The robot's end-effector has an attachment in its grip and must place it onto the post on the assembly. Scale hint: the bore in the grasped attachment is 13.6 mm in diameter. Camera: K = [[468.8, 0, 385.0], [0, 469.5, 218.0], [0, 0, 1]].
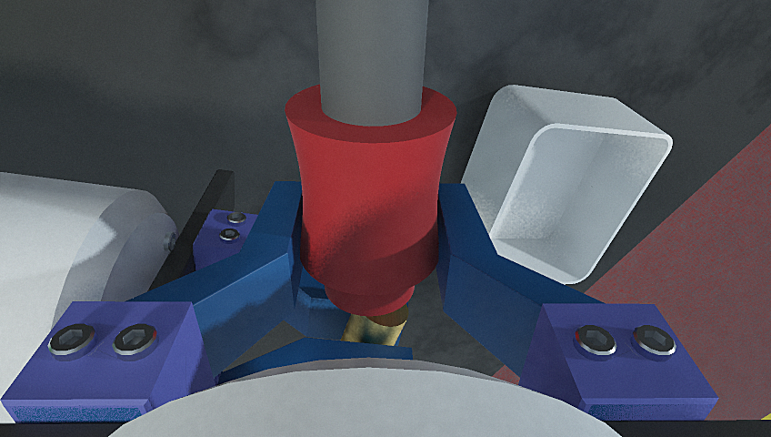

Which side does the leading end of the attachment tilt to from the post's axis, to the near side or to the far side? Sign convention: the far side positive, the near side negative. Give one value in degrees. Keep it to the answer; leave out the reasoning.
5
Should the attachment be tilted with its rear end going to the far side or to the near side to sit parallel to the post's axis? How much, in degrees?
5° to the far side
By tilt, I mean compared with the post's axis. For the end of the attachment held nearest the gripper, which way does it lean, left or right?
left
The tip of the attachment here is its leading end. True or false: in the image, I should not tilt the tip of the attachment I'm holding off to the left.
False
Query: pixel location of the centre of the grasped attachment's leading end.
(369, 284)
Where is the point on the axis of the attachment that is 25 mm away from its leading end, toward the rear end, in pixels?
(370, 192)
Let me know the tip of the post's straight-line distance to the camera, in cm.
11.4 cm
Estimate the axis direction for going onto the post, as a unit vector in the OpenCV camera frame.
[-0.31, 0.79, 0.53]
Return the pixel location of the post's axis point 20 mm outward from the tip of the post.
(412, 241)
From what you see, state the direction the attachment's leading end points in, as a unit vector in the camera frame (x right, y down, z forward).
[-0.03, 0.82, 0.57]
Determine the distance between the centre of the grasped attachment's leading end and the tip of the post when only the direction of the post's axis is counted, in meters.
0.0047
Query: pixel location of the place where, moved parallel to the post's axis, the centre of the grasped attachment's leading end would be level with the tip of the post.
(363, 298)
